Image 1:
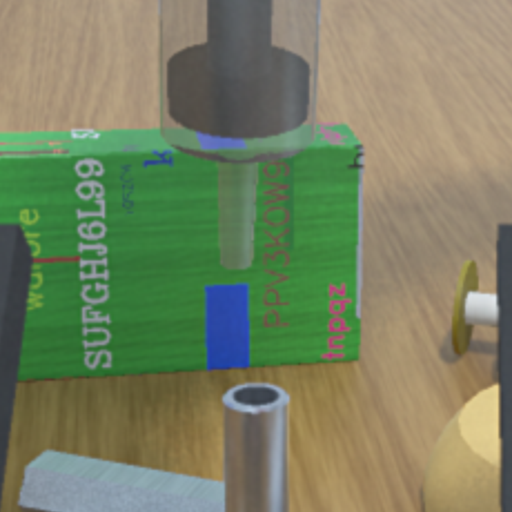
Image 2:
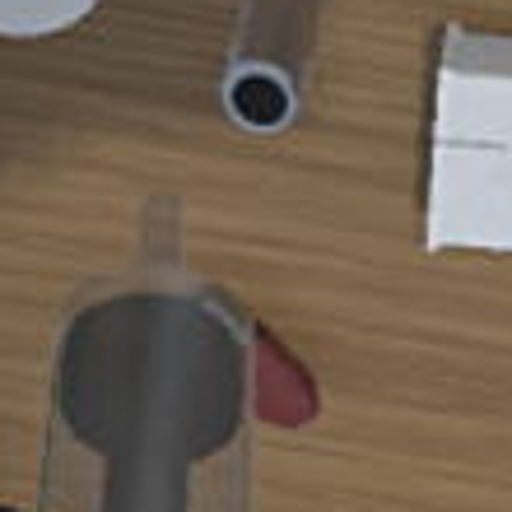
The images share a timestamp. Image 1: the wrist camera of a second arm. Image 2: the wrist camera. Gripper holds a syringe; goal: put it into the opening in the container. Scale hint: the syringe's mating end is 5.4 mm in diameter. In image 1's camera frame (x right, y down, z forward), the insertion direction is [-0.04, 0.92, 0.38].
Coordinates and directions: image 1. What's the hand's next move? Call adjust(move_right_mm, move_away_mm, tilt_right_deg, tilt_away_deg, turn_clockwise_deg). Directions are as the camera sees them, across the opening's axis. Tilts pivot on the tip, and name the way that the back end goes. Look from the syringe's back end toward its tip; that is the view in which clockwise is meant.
adjust(2.6, -7.5, -1, 9, 0)
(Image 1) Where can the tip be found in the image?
(236,262)
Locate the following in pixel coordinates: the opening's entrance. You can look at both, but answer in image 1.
(256,395)
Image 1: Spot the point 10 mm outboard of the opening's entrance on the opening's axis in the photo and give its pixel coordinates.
(255,328)
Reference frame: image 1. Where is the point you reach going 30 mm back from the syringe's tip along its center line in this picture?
(239,57)
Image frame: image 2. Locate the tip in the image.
(163,206)
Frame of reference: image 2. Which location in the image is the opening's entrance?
(259,100)
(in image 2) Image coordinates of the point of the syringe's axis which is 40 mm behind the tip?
(145,495)
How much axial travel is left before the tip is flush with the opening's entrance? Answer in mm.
16.9 mm
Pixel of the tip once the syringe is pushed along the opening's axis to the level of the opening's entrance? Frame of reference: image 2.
(192,104)
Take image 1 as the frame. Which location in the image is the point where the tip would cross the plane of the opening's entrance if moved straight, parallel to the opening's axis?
(237,374)
